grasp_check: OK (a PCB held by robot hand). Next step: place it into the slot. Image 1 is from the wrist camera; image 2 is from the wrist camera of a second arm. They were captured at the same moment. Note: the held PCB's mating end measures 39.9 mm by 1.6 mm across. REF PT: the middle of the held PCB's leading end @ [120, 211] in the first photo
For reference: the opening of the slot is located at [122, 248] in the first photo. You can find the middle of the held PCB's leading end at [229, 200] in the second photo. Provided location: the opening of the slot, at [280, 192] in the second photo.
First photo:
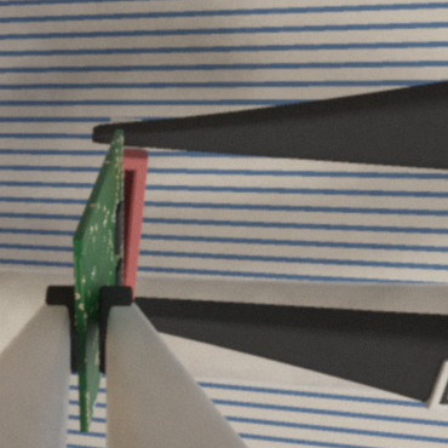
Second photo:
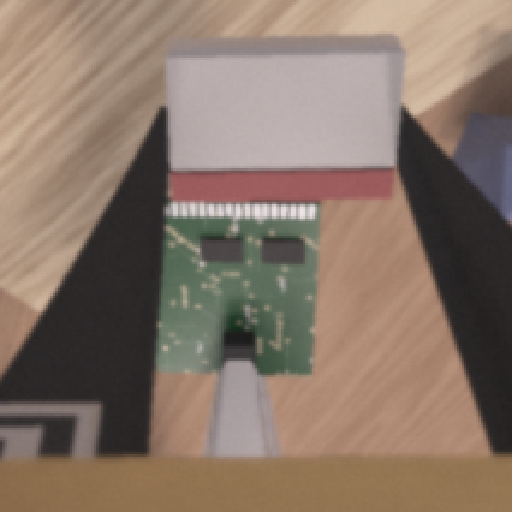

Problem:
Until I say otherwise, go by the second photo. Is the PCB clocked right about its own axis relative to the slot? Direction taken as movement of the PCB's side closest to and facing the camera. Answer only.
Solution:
no
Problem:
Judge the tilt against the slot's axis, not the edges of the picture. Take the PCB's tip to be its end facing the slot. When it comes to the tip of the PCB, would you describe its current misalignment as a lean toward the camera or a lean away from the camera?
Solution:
Toward
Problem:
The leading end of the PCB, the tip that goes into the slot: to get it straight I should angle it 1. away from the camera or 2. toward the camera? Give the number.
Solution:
1
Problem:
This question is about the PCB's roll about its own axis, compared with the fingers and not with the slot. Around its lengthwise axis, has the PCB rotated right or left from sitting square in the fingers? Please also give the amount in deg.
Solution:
1 deg left
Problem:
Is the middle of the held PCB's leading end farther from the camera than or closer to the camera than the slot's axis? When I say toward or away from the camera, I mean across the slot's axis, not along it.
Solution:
farther
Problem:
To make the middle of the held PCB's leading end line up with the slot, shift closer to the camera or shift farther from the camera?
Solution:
closer
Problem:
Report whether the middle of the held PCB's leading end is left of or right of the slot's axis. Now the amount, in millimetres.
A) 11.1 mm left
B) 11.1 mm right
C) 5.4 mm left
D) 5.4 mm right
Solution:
A
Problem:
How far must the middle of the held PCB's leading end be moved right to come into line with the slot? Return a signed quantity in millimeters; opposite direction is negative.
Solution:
11.1
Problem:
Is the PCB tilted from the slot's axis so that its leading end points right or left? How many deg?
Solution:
1 deg left
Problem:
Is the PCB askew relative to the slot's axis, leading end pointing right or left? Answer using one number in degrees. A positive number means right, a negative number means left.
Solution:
-1
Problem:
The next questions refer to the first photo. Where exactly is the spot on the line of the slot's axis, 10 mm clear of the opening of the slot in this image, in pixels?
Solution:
[123, 267]
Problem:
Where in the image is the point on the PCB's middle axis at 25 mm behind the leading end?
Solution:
[105, 260]
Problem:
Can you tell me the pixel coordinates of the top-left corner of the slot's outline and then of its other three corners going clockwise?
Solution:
[124, 170], [134, 171], [120, 318], [111, 318]
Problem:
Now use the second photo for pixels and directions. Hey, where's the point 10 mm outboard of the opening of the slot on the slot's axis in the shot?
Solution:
[279, 231]
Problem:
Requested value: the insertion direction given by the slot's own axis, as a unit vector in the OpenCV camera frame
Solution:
[-0.03, -0.85, -0.52]
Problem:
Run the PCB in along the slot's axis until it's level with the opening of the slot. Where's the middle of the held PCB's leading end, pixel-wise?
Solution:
[229, 189]
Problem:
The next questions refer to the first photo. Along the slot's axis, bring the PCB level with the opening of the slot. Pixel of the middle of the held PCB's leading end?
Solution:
[119, 207]
